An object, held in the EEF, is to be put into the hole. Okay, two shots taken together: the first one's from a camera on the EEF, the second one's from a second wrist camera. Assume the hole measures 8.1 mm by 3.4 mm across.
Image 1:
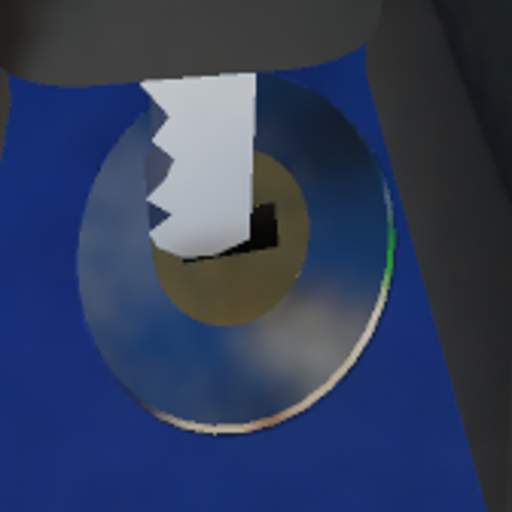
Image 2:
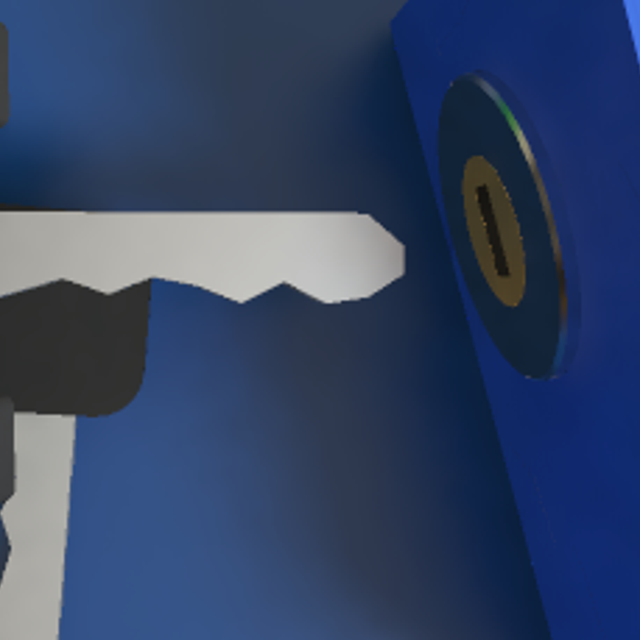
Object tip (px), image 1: x=198, y=236
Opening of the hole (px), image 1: x=229, y=232
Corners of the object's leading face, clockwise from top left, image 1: x=182, y=217, x=211, y=215, x=214, y=255, x=184, y=257
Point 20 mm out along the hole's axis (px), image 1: x=158, y=143
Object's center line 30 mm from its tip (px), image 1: x=188, y=66
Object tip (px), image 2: x=400, y=260
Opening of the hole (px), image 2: x=492, y=231
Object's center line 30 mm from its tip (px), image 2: x=16, y=262
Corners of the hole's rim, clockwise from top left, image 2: x=475, y=188, x=486, y=183, x=510, y=276, x=498, y=277
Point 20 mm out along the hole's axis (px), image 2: x=268, y=292
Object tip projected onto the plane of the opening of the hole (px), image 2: x=504, y=232
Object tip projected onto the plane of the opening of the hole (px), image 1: x=229, y=271
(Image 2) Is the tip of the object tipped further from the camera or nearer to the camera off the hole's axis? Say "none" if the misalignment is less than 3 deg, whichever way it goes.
none
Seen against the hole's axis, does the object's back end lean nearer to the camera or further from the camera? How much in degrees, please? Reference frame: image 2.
Nearer, 1 deg
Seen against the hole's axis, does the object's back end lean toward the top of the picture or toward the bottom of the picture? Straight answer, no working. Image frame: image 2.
Up
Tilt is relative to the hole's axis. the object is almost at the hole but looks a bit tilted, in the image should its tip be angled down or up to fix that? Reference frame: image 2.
its tip should be angled up.
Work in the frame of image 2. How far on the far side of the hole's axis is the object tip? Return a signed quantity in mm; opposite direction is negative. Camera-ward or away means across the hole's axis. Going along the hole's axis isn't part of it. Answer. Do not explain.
-2.9
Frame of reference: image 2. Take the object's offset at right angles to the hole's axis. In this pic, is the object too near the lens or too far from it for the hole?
Too near
